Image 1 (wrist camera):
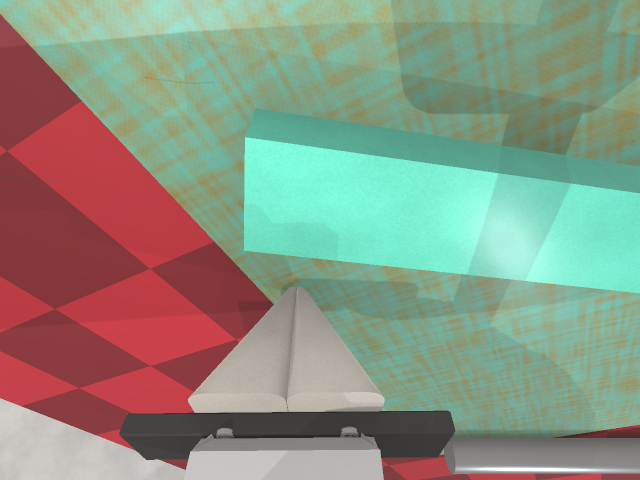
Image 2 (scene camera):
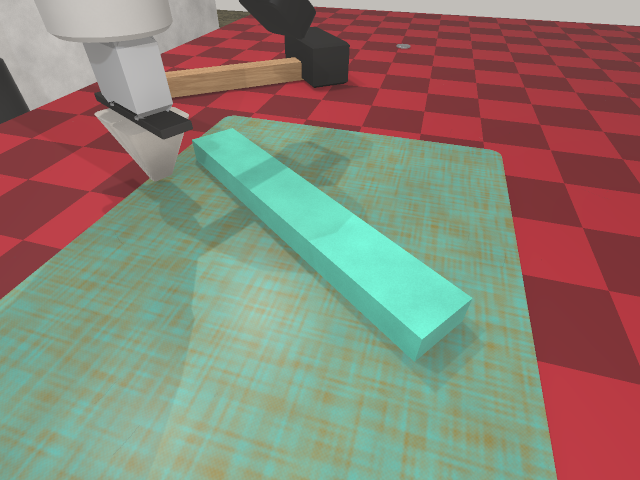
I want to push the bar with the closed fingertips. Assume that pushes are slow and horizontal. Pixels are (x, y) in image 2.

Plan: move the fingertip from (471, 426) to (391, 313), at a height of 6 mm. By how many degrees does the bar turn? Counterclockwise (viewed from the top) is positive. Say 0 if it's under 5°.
0
